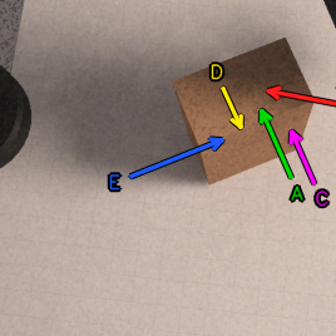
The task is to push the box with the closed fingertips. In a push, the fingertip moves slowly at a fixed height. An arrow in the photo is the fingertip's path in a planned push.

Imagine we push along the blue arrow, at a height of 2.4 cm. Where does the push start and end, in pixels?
From [130, 176] to [221, 140]

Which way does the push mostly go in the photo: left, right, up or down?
right

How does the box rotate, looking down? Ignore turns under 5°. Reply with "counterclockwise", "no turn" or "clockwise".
no turn
